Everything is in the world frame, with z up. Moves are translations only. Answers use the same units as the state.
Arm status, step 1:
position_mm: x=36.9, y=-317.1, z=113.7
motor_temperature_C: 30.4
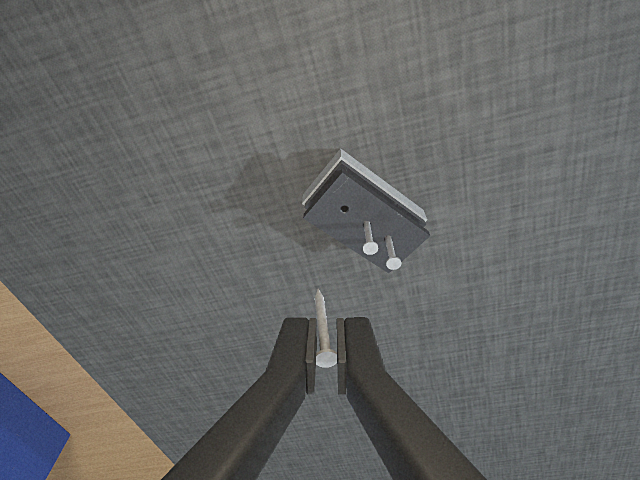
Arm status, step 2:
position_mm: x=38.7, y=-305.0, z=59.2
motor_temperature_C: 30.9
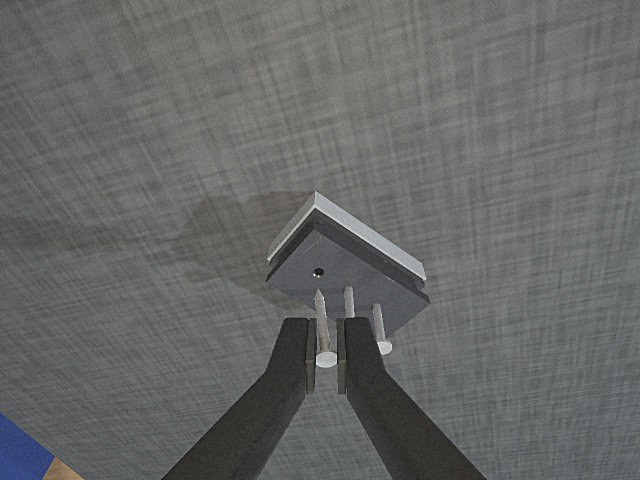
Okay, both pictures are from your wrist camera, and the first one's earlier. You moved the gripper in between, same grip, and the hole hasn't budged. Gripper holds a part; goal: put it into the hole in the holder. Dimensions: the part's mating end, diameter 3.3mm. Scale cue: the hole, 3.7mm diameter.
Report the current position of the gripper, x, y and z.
x=38.7, y=-305.0, z=59.2
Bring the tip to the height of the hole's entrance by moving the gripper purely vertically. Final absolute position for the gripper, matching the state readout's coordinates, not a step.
x=38.7, y=-305.0, z=49.6
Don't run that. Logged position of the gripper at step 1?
x=36.9, y=-317.1, z=113.7
